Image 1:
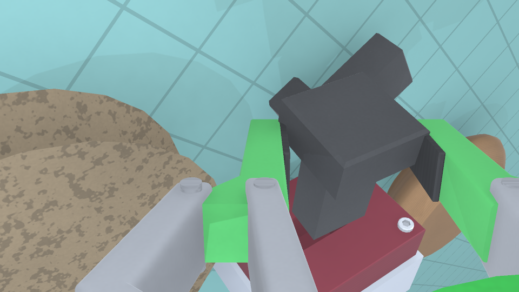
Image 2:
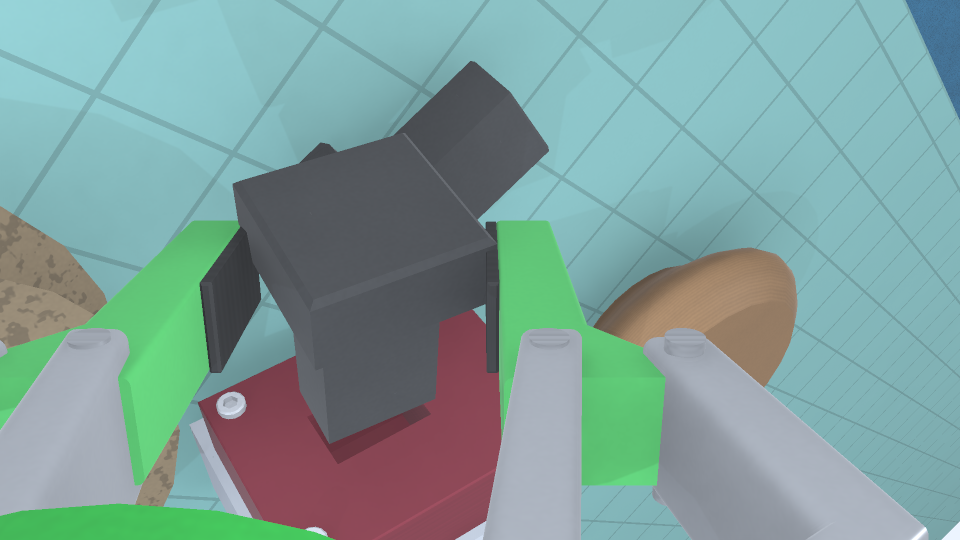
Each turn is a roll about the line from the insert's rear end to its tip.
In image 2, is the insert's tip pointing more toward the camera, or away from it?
Away
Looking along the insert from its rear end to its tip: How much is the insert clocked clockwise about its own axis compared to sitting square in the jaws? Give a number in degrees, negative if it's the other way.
-30
